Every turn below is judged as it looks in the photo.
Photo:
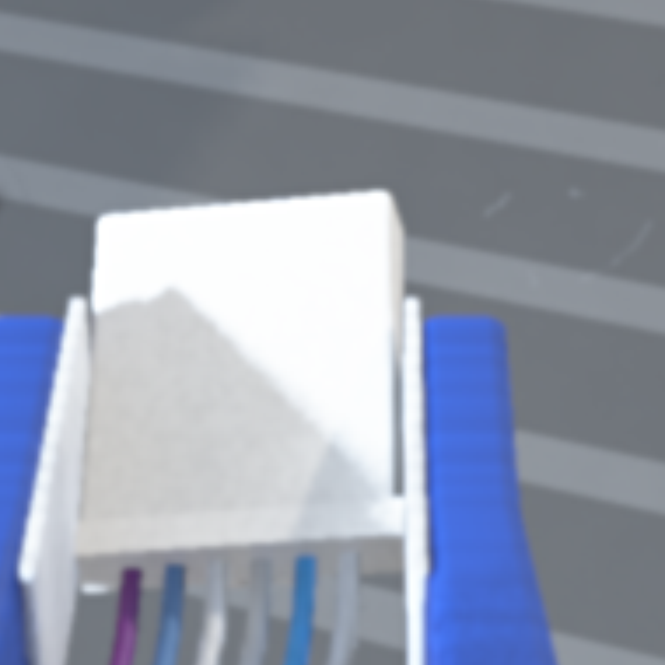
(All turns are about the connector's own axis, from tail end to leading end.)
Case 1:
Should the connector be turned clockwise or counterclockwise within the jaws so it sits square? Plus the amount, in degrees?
10° clockwise
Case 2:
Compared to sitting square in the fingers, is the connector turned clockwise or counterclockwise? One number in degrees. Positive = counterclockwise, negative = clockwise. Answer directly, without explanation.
10
